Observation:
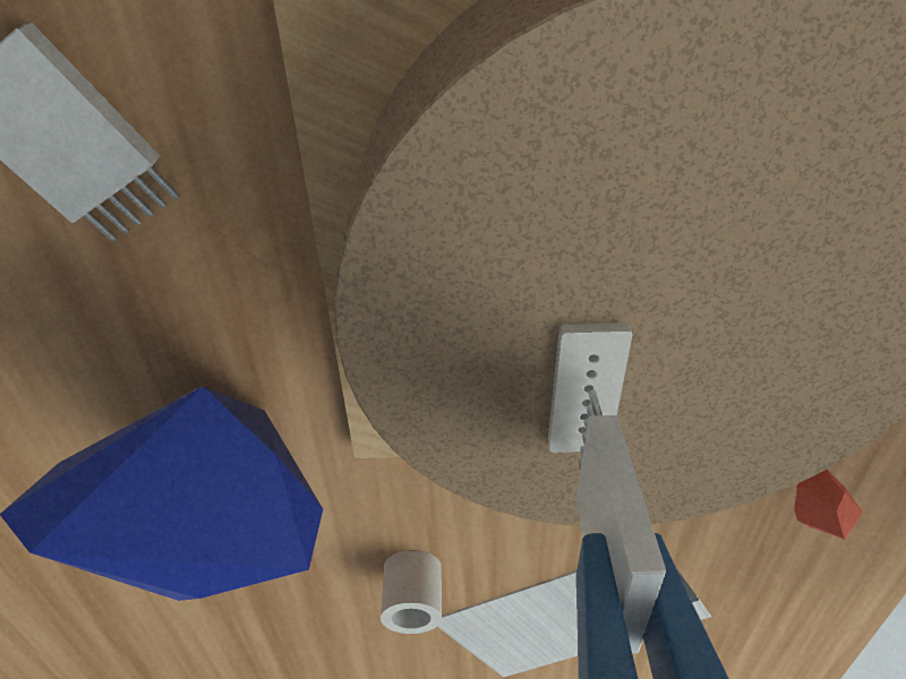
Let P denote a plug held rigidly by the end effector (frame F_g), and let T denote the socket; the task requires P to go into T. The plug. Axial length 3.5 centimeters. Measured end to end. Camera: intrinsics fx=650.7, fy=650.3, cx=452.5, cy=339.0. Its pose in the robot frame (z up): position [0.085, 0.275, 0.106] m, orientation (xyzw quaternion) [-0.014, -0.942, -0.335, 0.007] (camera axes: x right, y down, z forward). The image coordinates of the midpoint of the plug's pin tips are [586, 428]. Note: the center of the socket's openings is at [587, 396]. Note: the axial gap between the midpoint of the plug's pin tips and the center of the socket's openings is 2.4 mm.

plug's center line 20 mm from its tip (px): [611, 523]
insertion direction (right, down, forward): [-0.02, -0.63, 0.78]
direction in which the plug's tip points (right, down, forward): [-0.03, -0.63, 0.77]
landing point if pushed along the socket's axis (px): [584, 418]

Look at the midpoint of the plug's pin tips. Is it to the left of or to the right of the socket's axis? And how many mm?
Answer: 1.6 mm left

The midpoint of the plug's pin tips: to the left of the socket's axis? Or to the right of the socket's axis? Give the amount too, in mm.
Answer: 1.6 mm left

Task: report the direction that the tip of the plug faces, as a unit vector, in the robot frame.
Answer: [0.01, 0.00, -1.00]

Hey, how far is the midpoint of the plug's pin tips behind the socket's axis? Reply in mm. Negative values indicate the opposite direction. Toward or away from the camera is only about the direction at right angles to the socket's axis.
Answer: 5.3

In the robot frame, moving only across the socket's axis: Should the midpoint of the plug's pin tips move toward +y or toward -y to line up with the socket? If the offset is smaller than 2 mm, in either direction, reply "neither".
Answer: -y

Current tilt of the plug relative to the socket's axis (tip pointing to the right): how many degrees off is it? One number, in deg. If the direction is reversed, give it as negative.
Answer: -1
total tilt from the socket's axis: 1 degree
